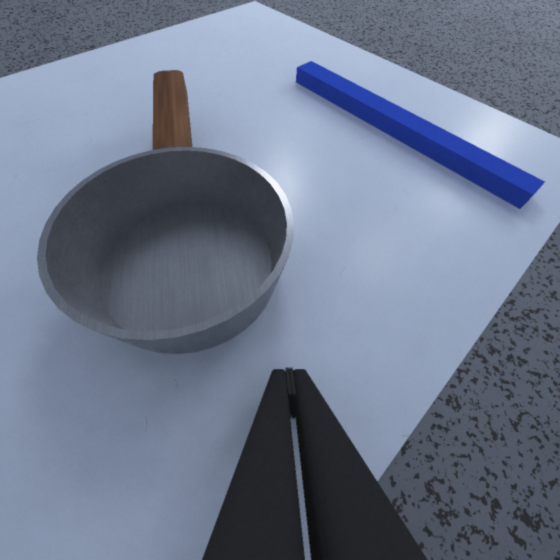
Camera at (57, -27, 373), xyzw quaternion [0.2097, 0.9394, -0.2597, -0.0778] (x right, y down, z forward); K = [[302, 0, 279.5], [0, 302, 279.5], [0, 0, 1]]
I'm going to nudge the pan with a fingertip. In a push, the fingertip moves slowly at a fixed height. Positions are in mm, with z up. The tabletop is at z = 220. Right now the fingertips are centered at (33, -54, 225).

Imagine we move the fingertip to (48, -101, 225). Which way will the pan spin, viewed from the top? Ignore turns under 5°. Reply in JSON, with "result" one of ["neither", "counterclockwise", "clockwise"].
{"result": "neither"}
